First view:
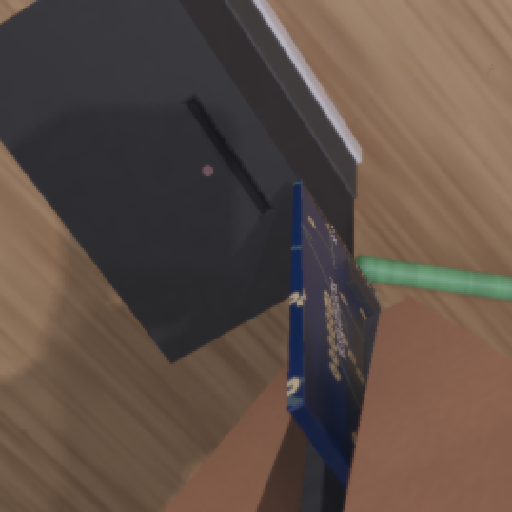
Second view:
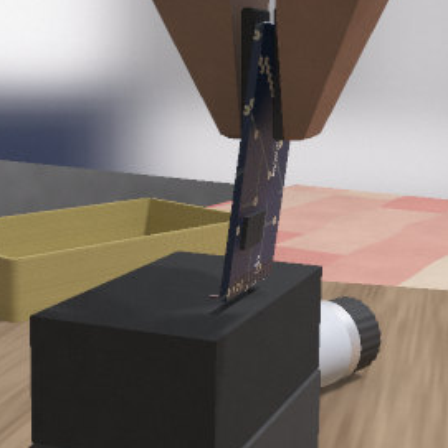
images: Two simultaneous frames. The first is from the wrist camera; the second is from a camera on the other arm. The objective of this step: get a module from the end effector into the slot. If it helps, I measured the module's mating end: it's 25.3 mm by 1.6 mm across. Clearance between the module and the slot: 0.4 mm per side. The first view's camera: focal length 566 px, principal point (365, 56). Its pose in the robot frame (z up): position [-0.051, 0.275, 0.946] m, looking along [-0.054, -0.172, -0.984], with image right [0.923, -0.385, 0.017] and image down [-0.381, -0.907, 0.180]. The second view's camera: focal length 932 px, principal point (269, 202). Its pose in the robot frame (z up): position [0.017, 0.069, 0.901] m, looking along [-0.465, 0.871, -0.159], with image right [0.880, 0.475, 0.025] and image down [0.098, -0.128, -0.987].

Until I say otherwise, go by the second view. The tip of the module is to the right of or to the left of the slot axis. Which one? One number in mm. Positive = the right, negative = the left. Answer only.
3.0
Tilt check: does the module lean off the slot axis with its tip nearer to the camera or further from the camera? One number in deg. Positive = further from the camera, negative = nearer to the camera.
2
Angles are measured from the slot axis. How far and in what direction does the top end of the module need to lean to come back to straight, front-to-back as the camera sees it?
2° away from the camera
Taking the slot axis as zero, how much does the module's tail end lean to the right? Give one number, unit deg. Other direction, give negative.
6
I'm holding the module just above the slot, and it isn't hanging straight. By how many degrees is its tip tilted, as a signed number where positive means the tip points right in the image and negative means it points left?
-6°
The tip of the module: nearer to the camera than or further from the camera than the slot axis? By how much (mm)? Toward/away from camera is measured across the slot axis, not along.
23.2 mm nearer
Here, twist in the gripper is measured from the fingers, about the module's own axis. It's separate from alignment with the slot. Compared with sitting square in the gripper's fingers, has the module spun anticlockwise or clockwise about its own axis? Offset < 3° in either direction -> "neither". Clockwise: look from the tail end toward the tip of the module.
neither
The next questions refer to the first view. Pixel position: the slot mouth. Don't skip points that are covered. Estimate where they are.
(228, 158)
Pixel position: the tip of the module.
(335, 238)
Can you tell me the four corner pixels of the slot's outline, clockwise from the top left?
(183, 104), (194, 97), (271, 210), (261, 216)
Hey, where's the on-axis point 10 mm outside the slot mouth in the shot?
(215, 178)
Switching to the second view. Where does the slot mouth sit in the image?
(232, 299)
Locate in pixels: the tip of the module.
(246, 287)
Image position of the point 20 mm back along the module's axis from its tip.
(259, 192)
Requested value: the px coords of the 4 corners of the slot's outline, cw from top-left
(205, 313), (248, 286), (257, 287), (215, 314)
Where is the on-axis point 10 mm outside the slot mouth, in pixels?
(233, 257)
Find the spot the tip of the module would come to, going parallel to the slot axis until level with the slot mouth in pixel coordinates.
(245, 329)
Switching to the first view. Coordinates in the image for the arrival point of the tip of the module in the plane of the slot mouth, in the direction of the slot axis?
(337, 215)
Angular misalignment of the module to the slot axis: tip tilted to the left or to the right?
left
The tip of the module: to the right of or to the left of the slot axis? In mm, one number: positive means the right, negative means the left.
22.8
